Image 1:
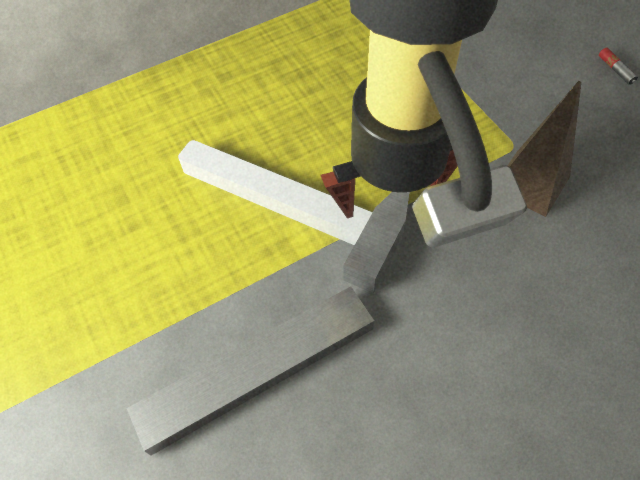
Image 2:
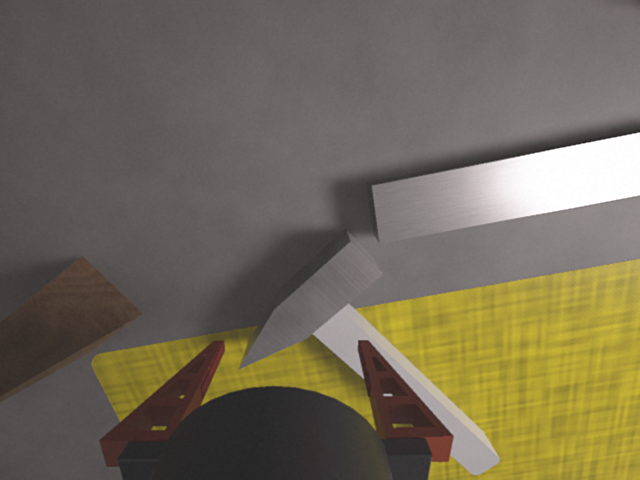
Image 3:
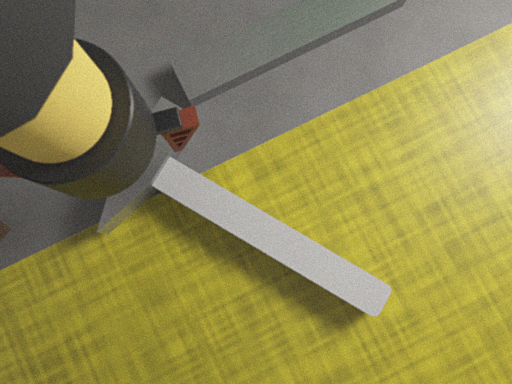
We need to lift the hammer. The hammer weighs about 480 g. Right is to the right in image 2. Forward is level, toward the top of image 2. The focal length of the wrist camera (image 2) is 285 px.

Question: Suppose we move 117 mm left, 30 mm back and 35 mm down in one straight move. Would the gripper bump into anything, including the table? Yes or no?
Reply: Yes
